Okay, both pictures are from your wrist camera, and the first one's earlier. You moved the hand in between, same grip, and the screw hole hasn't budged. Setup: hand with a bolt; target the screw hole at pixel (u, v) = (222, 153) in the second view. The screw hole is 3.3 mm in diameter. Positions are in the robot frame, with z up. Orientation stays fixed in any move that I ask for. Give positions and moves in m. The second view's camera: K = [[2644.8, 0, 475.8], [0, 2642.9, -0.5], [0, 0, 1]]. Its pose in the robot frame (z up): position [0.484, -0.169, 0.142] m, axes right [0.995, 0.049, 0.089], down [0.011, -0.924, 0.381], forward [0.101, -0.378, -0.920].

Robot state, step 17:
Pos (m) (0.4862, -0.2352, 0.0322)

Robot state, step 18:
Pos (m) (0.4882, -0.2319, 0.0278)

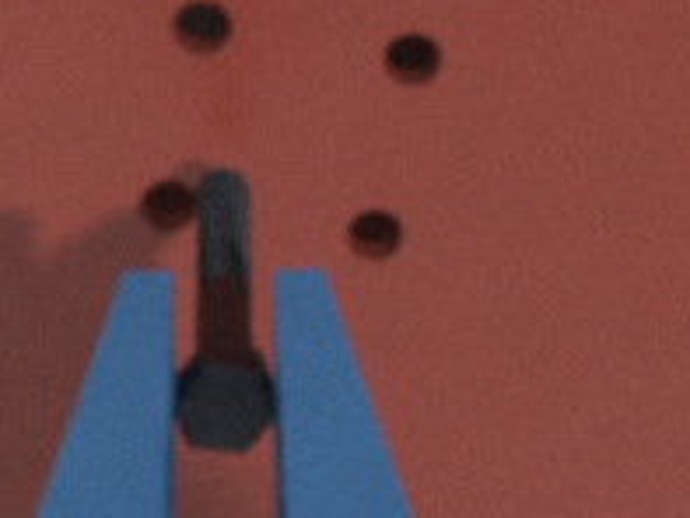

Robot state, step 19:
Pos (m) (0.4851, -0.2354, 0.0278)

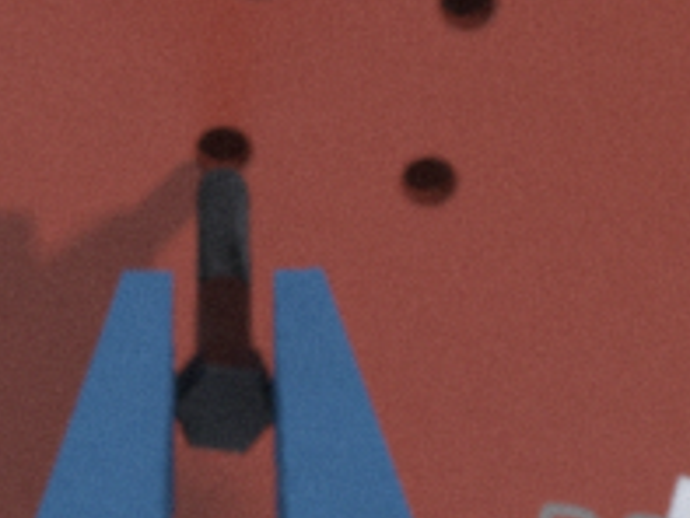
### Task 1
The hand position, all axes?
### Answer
(0.4851, -0.2354, 0.0278)
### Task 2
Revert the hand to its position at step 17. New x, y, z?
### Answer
(0.4862, -0.2352, 0.0322)
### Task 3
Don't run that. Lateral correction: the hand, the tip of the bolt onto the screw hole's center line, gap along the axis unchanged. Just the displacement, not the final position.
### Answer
(0.0000, 0.0001, 0.0000)
